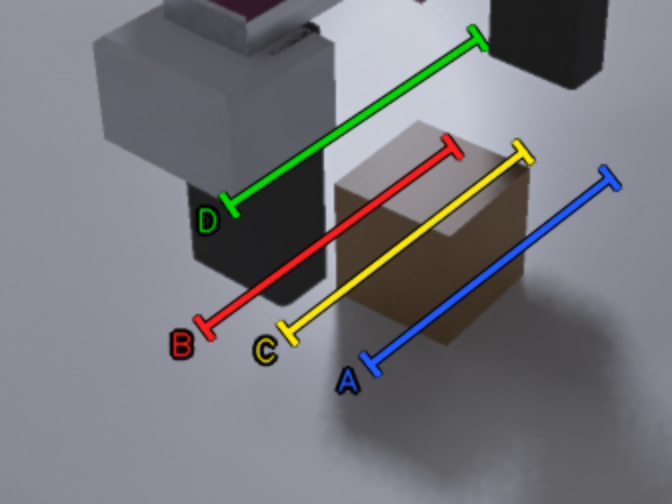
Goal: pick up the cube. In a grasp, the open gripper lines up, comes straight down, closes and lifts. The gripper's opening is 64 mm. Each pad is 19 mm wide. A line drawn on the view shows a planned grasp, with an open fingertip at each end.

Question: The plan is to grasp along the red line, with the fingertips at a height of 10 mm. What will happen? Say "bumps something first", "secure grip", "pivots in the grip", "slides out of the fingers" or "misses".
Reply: secure grip
